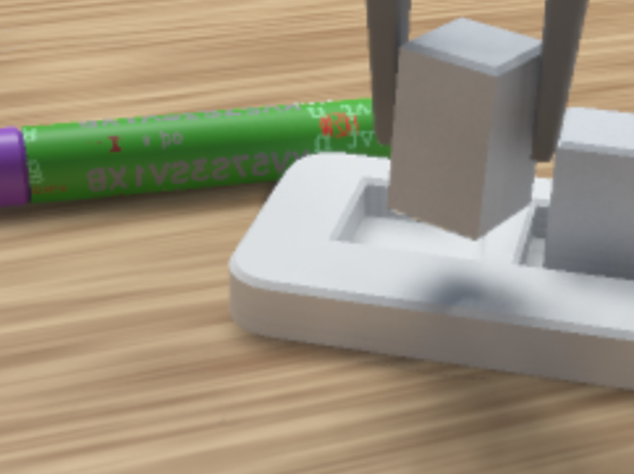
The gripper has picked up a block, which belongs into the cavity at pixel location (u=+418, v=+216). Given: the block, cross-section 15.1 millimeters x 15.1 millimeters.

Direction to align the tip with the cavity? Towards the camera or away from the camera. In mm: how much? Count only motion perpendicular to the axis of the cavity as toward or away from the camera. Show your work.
Tip at (458, 211), cavity at (418, 216)
Gap along the axis ≈ 11.3 mm
Pushed straight in, it lands at (453, 280)
Its miss has a component of 61.6 px towards the camera
Scale that way ≈ 3.02 px/mm
Offset = 61.6 / 3.02 = 20.4 mm
Answer: away, 20.4 mm
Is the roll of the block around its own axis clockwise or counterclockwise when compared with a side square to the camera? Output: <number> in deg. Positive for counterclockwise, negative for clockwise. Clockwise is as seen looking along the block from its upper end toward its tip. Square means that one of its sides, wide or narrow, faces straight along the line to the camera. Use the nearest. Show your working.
Across its tip, its midline runs from (419, 197) to (499, 225)
Square to the camera, that would run from (412, 206) to (505, 216)
So it's rolled about 29° clockwise
Answer: -29
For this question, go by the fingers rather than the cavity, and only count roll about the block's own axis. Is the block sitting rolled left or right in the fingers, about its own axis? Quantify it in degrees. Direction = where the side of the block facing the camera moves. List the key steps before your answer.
Across its tip, its midline runs from (419, 197) to (499, 225)
Square in the fingers, that would run from (413, 203) to (504, 218)
So it's rolled about 22° left
Answer: left, 22°
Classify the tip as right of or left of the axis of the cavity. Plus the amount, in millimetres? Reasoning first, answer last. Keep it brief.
Tip at (458, 211), cavity at (418, 216)
Gap along the axis ≈ 11.3 mm
Pushed straight in, it lands at (453, 280)
Its miss has a component of 38.9 px right
Scale that way ≈ 6.52 px/mm
Offset = 38.9 / 6.52 = 6.0 mm
Answer: right, 6.0 mm
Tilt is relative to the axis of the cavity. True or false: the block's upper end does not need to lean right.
true
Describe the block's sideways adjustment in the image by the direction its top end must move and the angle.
Left, 2°
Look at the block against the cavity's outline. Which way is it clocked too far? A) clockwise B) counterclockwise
A
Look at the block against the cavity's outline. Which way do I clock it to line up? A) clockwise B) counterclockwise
B
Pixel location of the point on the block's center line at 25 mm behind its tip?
(477, 41)
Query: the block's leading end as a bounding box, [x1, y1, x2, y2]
[394, 182, 522, 241]
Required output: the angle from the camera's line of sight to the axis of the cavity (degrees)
64°
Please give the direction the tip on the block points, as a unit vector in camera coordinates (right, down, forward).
[-0.07, 0.83, 0.56]
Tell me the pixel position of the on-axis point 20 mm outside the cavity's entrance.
(425, 96)
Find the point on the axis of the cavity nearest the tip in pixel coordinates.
(422, 150)
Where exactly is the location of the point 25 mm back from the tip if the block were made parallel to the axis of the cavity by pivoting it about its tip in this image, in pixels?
(471, 42)
